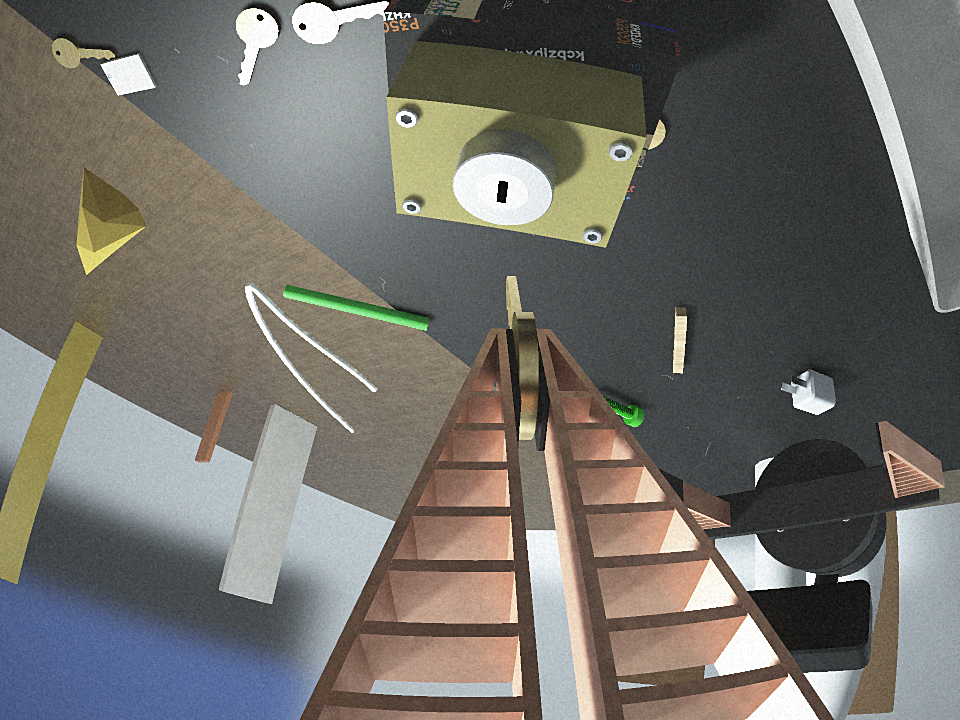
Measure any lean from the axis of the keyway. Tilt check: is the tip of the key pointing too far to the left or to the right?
left
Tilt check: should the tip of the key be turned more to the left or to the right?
right
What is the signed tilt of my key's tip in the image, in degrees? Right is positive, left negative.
-6°
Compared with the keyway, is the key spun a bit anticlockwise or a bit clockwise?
anticlockwise
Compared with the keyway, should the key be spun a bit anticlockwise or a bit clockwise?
clockwise
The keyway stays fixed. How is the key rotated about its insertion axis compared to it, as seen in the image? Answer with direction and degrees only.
counterclockwise 5 degrees
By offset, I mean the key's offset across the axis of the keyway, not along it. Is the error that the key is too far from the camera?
Yes
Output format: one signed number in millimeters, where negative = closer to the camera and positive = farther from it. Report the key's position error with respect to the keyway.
3
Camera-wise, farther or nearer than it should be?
Farther
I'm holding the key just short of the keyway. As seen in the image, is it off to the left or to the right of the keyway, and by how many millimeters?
To the right, 6 mm
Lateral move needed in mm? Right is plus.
-6 mm
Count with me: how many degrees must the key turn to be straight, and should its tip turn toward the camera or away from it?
31 degrees, toward the camera.
